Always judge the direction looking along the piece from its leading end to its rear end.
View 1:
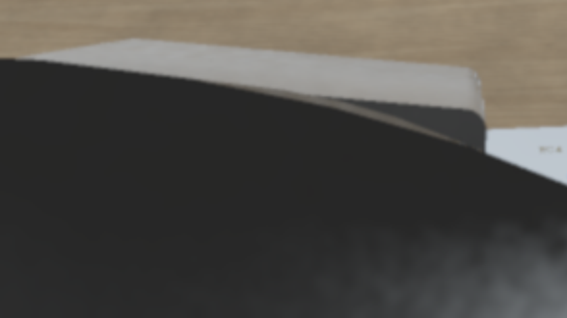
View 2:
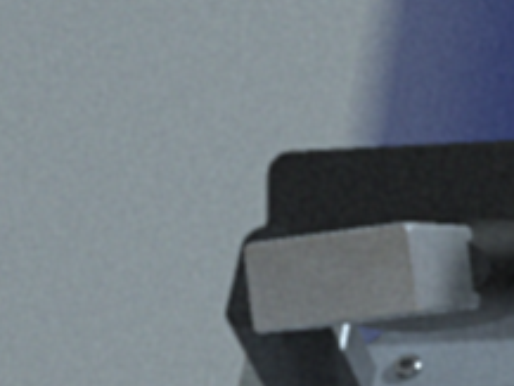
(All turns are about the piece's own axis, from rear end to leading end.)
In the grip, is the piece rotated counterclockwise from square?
yes
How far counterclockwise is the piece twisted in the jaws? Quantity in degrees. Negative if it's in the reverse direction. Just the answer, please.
4.8
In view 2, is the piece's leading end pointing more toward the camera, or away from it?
toward
